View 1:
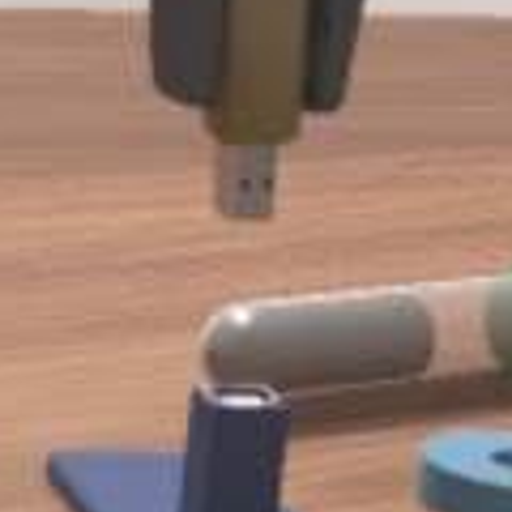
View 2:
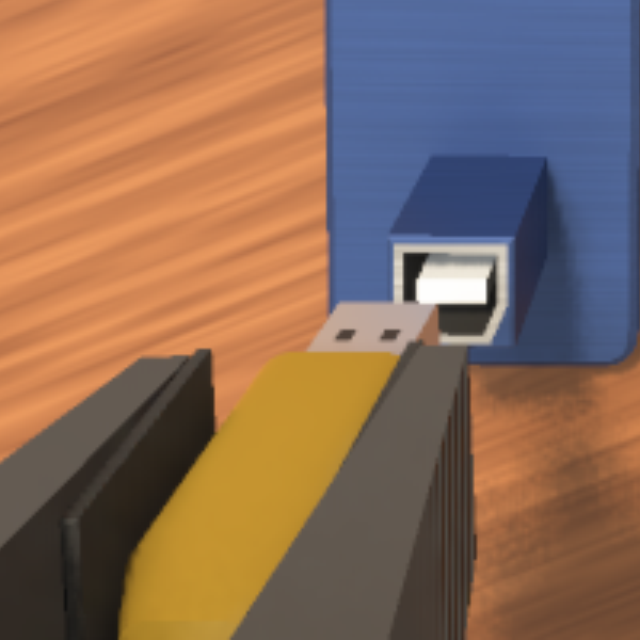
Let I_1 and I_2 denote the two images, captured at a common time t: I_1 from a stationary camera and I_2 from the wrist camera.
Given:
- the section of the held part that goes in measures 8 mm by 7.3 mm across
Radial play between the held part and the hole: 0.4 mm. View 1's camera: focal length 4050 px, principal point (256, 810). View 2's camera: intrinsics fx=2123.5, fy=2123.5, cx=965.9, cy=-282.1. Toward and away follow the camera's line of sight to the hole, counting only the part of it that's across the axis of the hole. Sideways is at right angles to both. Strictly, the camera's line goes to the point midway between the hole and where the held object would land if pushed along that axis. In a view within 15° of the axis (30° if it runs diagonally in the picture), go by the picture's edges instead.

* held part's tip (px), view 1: (246, 214)
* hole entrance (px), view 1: (241, 395)
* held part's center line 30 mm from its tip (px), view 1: (256, 9)
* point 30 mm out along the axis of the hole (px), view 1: (264, 191)
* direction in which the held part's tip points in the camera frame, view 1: [-0.05, 0.90, 0.43]
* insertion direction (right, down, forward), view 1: [-0.11, 0.93, 0.36]
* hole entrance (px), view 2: (450, 294)
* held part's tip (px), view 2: (392, 342)
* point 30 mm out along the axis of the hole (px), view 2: (380, 451)
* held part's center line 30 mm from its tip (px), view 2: (262, 560)
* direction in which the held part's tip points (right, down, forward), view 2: [0.03, -0.20, 0.98]
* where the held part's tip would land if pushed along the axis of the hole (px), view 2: (449, 224)
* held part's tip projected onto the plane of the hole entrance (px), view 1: (227, 381)

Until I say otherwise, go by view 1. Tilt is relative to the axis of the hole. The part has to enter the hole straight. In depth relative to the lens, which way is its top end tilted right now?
Toward the lens

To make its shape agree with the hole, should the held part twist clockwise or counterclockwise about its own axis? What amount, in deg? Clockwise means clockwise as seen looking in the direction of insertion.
clockwise, 3°

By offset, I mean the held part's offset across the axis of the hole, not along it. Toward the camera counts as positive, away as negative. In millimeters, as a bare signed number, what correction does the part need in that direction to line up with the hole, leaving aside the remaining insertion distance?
6

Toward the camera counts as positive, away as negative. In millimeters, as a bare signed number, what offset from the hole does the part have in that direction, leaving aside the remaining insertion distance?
-6

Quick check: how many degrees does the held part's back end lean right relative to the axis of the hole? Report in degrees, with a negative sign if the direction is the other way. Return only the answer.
-3

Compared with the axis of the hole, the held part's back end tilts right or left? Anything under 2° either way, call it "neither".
left
